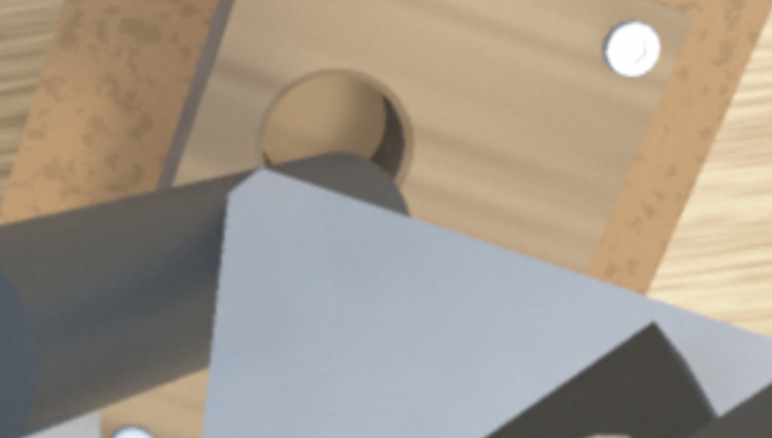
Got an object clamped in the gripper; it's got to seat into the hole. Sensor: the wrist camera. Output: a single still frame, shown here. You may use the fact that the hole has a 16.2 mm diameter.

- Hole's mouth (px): [334, 147]
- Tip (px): [340, 232]
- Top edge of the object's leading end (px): [345, 152]
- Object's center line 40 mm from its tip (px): [82, 309]
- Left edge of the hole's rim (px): [263, 147]
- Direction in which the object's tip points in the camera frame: [0.58, -0.21, 0.78]
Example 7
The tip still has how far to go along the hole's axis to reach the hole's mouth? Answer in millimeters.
Can't tell exactly from nearly end-on: about 20 to 40 mm. A side view would help.
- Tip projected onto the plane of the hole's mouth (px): [314, 167]
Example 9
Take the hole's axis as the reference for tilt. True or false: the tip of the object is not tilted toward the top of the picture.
True
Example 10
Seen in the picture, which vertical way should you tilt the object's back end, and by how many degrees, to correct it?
Down, 3°
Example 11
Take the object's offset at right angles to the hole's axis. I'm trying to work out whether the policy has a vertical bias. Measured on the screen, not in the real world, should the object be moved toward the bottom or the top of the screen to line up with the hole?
Top
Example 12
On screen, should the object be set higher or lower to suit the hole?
higher
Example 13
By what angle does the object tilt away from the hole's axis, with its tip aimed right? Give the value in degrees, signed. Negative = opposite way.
+35
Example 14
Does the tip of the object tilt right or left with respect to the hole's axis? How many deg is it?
Right, 35°
